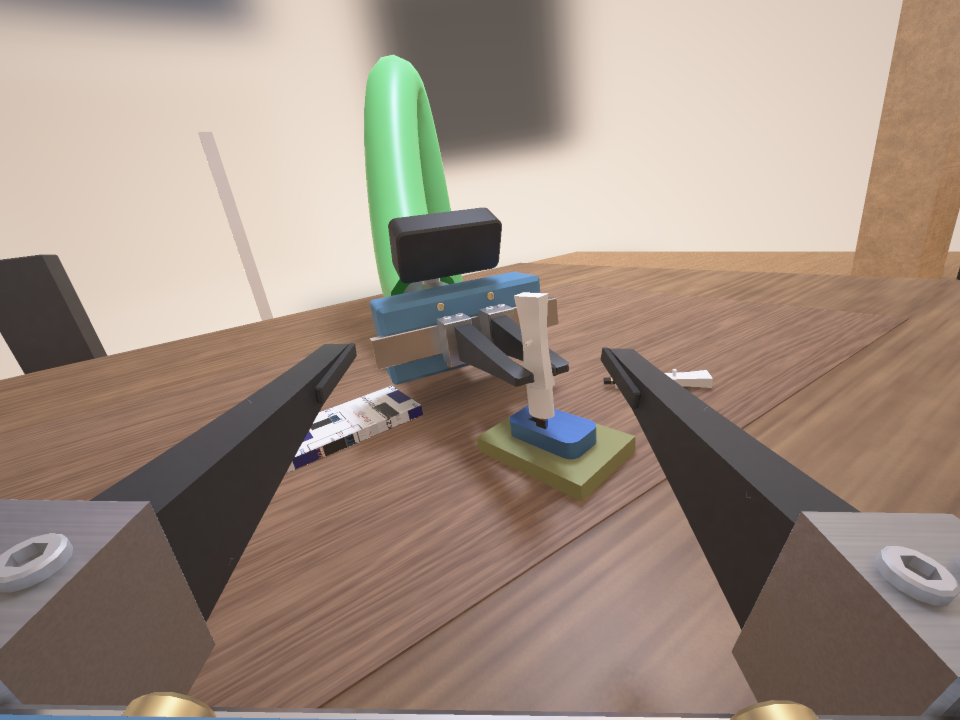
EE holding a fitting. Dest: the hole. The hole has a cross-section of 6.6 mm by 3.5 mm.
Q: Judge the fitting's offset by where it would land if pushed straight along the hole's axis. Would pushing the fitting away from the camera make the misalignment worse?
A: No
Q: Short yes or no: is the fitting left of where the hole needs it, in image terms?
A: No
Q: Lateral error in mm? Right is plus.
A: 4 mm
